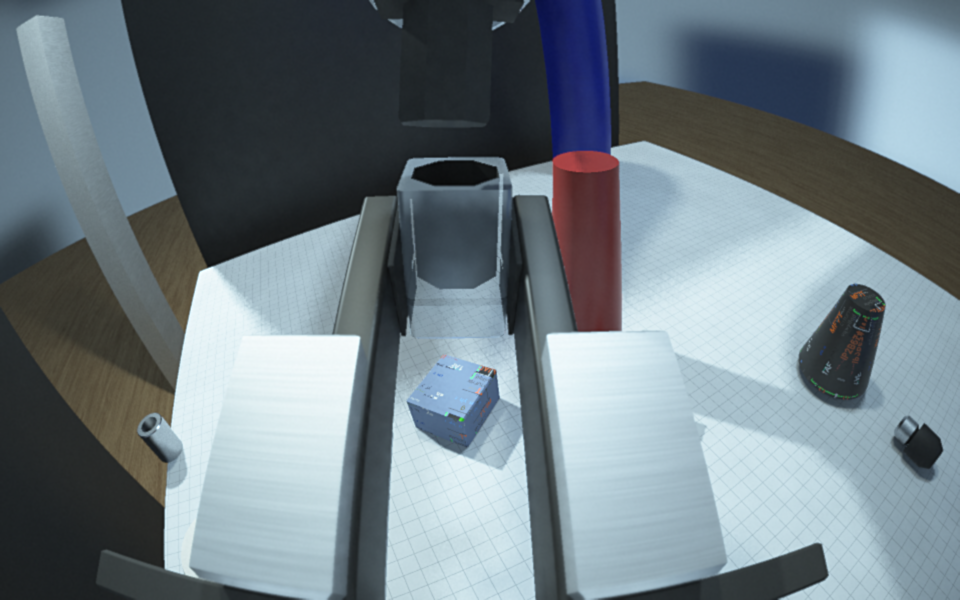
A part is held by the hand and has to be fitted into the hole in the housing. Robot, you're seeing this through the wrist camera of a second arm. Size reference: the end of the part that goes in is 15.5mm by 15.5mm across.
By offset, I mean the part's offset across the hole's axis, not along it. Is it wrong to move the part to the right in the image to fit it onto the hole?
No
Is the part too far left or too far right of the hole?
left
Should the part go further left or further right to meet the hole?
right
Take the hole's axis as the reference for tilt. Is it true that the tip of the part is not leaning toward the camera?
No
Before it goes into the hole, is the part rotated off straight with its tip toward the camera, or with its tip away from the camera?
It's rotated with its tip toward the camera.
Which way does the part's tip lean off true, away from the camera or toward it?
Toward
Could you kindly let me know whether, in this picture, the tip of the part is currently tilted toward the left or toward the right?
The tip is tilted toward the left.
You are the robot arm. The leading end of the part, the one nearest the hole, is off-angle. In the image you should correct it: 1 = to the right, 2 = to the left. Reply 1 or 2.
1
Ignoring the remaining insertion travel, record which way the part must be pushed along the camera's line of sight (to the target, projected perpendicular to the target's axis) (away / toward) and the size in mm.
Away, 5 mm
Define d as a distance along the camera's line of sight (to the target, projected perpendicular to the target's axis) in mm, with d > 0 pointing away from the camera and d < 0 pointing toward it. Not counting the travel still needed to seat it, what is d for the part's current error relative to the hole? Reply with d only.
-5
